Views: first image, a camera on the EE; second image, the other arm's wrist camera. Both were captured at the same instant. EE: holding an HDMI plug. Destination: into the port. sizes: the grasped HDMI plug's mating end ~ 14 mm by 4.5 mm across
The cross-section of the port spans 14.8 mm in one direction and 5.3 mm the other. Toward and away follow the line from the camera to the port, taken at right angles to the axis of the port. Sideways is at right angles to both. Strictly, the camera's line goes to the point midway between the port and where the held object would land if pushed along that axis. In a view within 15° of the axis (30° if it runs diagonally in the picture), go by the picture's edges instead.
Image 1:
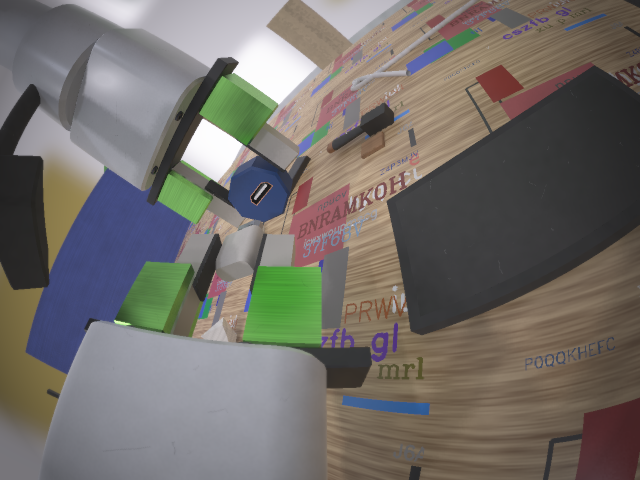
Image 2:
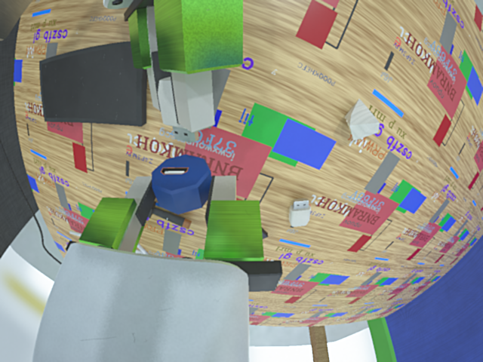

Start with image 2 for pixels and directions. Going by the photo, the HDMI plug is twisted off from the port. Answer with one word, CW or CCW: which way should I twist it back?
CCW
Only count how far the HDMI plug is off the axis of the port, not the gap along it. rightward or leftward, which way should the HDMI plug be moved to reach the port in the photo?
leftward
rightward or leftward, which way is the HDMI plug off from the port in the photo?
rightward
